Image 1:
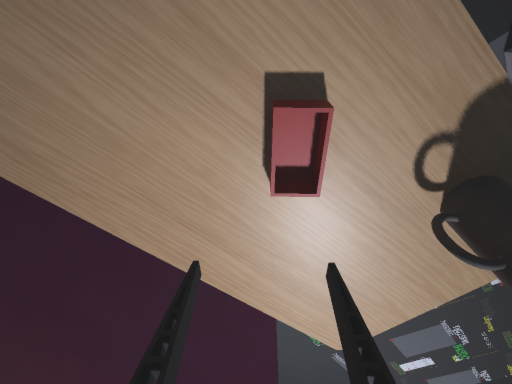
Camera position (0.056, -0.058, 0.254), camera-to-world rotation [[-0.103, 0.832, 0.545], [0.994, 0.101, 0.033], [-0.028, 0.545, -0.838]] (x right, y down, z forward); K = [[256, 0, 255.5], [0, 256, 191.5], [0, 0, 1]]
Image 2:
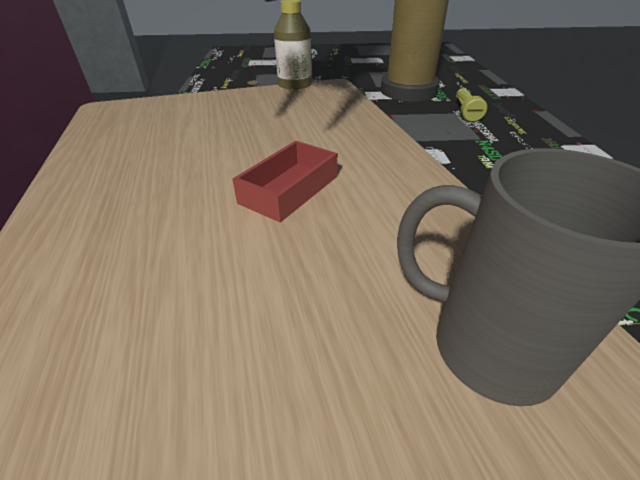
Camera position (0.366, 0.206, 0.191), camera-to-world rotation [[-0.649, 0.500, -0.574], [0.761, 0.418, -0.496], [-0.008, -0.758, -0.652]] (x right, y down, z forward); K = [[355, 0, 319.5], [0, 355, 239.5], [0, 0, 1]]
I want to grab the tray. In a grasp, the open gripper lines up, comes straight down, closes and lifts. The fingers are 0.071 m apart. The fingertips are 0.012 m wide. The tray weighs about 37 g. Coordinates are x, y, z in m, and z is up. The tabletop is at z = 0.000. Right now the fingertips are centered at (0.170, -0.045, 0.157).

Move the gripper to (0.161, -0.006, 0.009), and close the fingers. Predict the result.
It's held firmly, and lifts cleanly.

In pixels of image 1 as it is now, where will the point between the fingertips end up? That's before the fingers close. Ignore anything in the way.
(302, 152)
